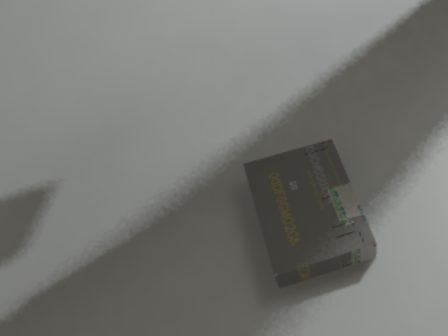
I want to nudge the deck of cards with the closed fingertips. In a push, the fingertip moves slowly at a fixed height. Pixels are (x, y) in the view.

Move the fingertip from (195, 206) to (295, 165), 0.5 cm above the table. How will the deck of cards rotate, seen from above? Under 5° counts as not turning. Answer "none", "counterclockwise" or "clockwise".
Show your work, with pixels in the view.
In the view, it goes mostly right.
The center of mass is at (307, 208).
The push's line passes above the center of mass.
Pushing right, above the center of mass, turns it clockwise.
Answer: clockwise
